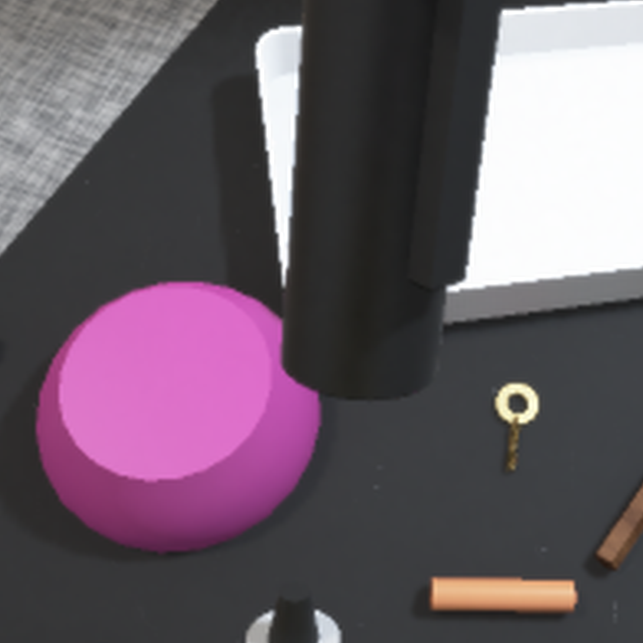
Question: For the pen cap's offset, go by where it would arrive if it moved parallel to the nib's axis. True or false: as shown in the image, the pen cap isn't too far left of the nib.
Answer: True

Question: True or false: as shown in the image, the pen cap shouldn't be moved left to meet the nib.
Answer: False

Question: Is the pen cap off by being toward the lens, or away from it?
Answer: Away from the lens, 2.6 mm.

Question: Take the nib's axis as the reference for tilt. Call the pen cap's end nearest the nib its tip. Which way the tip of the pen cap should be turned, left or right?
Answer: It should be turned to the right.

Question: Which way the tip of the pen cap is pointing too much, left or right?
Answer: It points too much to the left.
